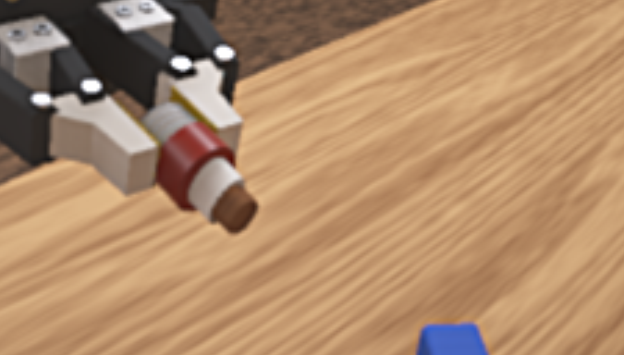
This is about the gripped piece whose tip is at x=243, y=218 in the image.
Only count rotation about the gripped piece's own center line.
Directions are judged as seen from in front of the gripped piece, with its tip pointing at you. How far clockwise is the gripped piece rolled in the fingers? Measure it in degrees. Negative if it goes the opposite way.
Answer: 30
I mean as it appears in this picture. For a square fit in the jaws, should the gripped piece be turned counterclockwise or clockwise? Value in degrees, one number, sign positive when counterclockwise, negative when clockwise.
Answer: 30
